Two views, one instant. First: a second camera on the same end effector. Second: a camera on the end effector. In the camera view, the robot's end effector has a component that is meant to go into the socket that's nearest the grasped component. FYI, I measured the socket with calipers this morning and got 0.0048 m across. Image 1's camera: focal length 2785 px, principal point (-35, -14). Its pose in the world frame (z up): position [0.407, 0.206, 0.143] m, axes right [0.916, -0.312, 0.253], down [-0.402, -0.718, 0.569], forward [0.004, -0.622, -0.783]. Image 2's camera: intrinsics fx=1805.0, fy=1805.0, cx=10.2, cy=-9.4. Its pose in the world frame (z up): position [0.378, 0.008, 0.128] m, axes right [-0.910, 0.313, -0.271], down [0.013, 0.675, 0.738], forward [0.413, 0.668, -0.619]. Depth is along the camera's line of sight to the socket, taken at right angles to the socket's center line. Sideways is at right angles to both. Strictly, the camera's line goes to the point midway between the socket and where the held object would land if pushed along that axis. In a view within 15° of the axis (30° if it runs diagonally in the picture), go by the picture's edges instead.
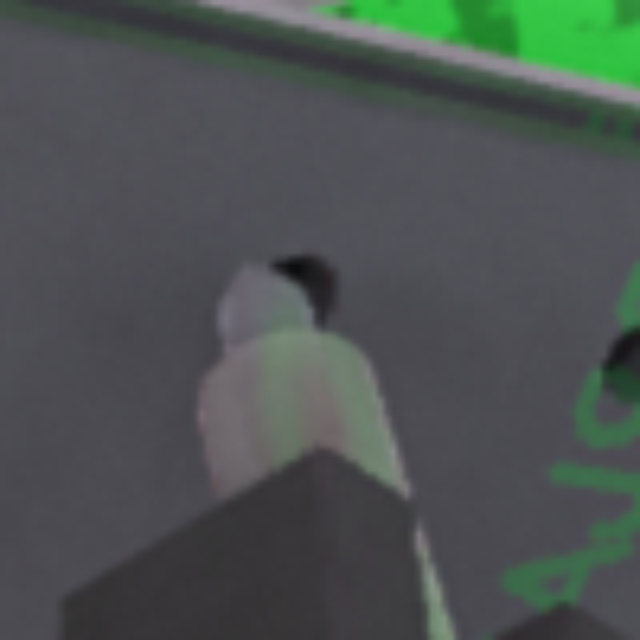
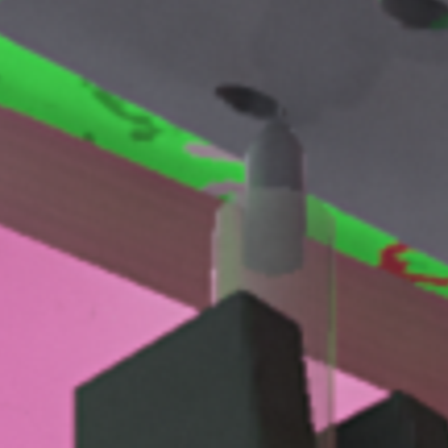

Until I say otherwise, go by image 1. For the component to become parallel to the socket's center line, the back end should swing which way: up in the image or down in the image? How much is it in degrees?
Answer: 20° up
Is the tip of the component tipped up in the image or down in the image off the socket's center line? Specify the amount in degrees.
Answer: 20° up
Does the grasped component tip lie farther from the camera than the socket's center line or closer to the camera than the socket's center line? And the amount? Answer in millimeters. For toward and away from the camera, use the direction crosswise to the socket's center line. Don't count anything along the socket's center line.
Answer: 3.0 mm closer
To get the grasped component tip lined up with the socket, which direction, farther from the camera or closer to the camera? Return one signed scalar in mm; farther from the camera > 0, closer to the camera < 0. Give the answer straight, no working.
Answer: 3.0
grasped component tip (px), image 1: (253, 279)
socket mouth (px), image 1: (294, 300)
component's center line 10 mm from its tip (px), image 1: (294, 428)
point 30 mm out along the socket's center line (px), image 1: (636, 636)
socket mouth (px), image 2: (249, 102)
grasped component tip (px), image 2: (277, 130)
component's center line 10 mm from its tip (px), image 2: (273, 247)
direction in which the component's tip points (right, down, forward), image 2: [0.12, -0.76, 0.64]
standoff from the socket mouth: 0.5 mm
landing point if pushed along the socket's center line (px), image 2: (279, 124)
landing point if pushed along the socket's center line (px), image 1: (249, 275)
